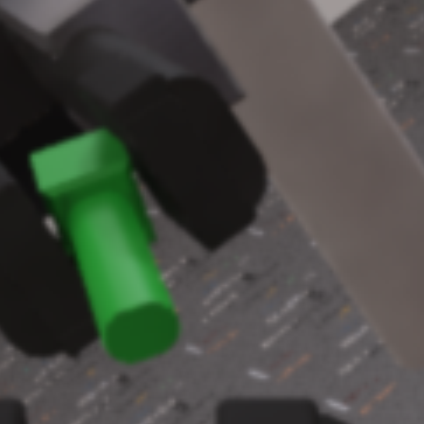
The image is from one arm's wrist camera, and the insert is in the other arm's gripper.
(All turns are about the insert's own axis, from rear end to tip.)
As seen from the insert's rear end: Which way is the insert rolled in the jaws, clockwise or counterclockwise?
Counterclockwise
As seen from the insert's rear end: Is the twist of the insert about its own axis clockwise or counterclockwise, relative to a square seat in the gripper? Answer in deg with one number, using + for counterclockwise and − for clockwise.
15
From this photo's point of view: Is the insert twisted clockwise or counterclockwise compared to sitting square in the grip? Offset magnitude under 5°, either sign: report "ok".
Clockwise
